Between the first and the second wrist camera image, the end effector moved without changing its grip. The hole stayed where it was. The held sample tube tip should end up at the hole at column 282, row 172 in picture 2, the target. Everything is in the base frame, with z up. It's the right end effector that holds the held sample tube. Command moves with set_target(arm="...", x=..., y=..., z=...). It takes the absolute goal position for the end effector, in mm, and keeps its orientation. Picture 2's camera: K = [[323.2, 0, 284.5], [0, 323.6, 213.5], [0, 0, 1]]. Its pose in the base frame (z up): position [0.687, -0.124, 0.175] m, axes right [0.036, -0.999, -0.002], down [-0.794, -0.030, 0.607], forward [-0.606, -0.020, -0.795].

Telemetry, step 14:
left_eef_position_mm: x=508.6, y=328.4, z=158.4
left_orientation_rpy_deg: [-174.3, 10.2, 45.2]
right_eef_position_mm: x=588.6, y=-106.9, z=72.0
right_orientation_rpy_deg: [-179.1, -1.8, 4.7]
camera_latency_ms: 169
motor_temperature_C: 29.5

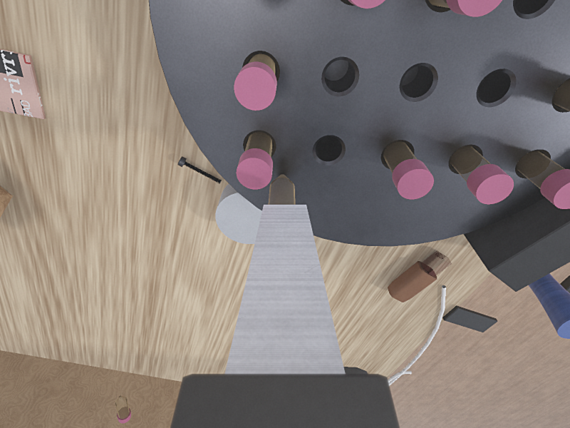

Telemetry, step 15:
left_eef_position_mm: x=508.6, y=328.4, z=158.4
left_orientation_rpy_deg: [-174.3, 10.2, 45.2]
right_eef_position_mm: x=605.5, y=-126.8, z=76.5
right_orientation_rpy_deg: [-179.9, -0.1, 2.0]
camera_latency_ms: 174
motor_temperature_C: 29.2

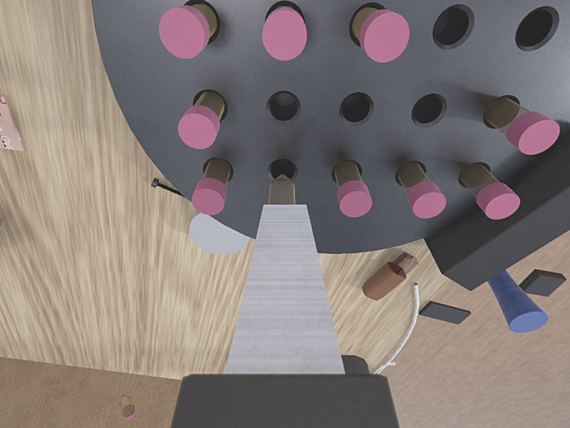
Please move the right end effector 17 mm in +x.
set_target(arm="right", x=622.5, y=-126.8, z=76.5)

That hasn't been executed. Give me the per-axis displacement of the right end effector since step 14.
x=16.9, y=-19.9, z=4.5

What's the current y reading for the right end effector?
-126.8
